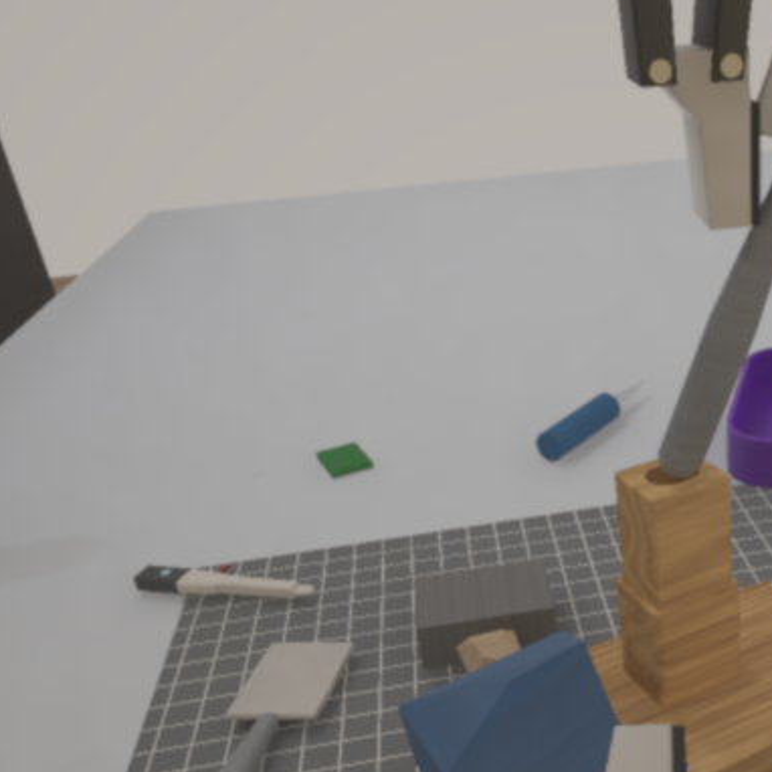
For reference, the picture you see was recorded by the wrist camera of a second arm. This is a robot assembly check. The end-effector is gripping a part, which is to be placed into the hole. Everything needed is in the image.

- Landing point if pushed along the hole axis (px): [675, 476]
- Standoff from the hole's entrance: 0.0016 m
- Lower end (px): [675, 471]
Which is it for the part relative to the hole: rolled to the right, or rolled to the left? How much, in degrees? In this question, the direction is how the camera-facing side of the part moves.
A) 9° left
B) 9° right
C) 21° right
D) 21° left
A
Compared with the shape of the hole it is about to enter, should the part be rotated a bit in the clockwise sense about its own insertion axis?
No
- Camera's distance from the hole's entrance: 28.1 cm
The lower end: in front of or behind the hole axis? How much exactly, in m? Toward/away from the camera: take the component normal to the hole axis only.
0.0016 m in front
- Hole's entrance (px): [671, 473]
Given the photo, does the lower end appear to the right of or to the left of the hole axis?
Right
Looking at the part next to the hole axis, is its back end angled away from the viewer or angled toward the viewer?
Toward
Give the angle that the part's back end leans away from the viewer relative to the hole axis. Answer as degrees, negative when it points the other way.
-5
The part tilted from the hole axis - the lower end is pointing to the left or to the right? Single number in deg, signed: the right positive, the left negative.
-21
